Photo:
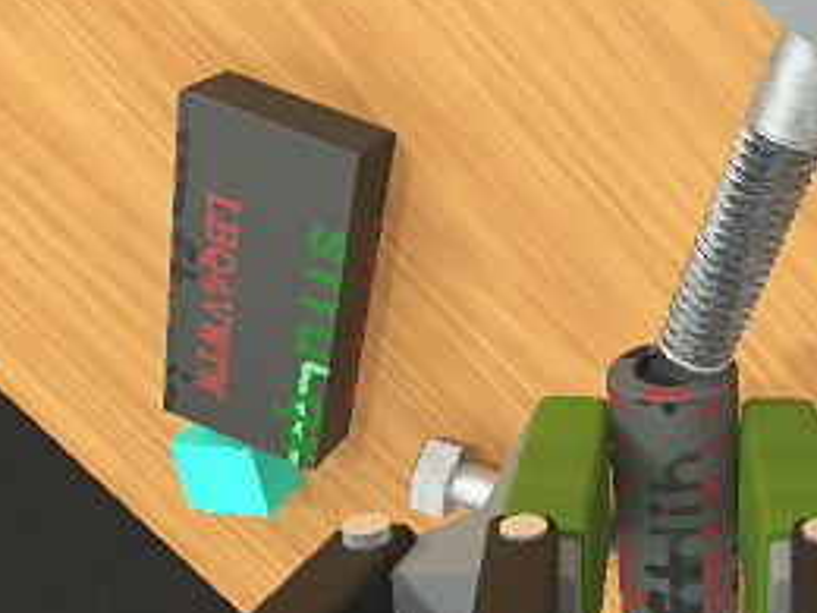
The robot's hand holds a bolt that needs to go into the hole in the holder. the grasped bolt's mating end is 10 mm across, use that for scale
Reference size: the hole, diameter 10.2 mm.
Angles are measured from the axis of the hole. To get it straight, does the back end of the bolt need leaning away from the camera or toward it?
Away from the camera

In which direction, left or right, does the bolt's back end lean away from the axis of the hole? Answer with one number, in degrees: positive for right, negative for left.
+20.6
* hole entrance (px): (672, 368)
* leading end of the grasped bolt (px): (693, 351)
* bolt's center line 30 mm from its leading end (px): (782, 135)
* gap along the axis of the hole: 3 mm
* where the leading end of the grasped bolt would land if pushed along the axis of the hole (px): (693, 373)
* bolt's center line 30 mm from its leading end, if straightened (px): (686, 112)
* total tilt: 21.8 degrees
